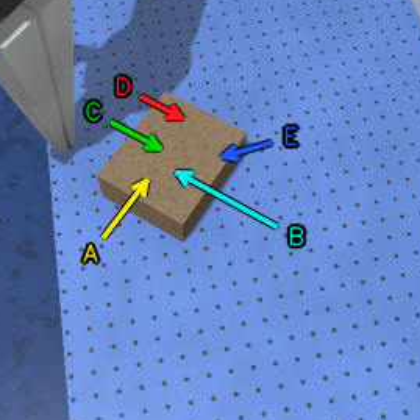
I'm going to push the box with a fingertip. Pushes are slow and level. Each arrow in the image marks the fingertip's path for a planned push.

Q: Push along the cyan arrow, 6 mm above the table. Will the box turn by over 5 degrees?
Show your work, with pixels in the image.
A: The push goes from (275, 226) to (177, 172).
In the image, it goes mostly left.
The center of mass is at (173, 164). Projected to the push's height, it's at (174, 170).
The push's line passes through the center of mass.
Pushing left, through the center of mass, slides it with almost no turn.
Answer: No.
